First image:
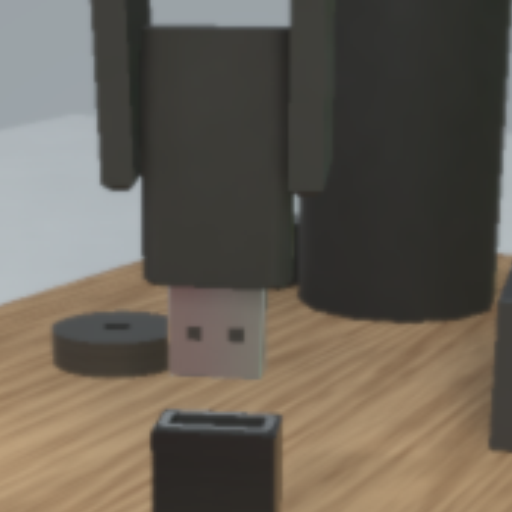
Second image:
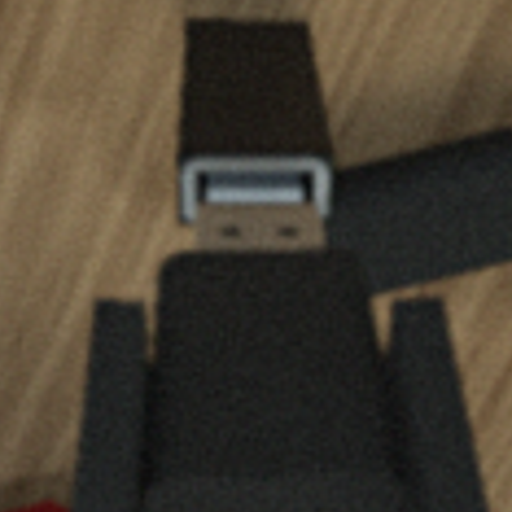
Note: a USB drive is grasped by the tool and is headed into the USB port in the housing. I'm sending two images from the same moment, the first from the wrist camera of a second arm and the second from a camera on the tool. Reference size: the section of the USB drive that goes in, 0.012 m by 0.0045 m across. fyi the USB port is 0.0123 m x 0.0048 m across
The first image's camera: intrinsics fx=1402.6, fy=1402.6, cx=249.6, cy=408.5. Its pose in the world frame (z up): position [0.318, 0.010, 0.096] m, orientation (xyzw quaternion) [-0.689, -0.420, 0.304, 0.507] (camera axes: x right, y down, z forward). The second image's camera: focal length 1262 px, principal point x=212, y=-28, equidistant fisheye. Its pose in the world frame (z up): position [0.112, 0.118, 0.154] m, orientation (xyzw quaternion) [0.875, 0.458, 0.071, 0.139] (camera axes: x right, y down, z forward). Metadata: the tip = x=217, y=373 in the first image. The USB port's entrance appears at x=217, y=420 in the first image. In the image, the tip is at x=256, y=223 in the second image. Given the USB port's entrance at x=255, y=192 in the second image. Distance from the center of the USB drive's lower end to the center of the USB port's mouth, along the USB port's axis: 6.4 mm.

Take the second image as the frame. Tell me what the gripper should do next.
It's lined up and straight, so slide it straight in.
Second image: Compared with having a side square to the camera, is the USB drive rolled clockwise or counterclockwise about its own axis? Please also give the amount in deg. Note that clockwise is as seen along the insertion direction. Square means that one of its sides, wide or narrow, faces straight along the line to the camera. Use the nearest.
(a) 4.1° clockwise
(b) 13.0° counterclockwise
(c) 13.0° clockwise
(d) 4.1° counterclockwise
a
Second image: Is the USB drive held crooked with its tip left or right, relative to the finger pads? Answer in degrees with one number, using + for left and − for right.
0.0
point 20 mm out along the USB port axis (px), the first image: x=217, y=268
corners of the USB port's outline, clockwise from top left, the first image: x=174, y=412, x=267, y=417, x=263, y=428, x=167, y=424
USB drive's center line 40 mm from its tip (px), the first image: x=218, y=50
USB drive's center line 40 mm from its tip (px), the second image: x=274, y=497
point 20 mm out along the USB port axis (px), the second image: x=261, y=297
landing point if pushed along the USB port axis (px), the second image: x=255, y=192
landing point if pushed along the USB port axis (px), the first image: x=217, y=420
